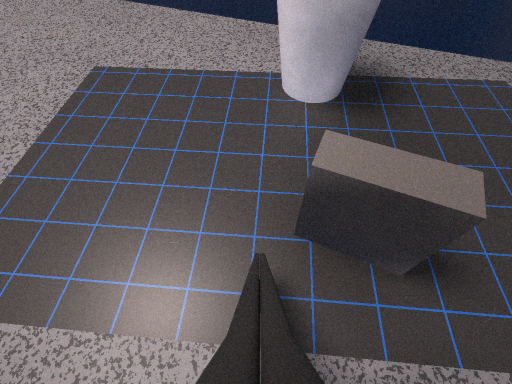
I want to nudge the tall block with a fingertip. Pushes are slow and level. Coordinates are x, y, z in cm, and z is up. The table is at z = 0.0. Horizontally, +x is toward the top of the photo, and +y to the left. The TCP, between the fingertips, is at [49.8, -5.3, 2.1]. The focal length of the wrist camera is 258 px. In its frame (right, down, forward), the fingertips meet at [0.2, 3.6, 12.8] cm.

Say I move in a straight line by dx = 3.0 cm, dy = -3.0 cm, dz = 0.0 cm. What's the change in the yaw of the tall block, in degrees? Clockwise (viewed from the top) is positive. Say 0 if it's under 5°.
16

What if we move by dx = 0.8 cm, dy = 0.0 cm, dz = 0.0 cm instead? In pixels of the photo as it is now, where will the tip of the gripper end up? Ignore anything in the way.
[259, 248]
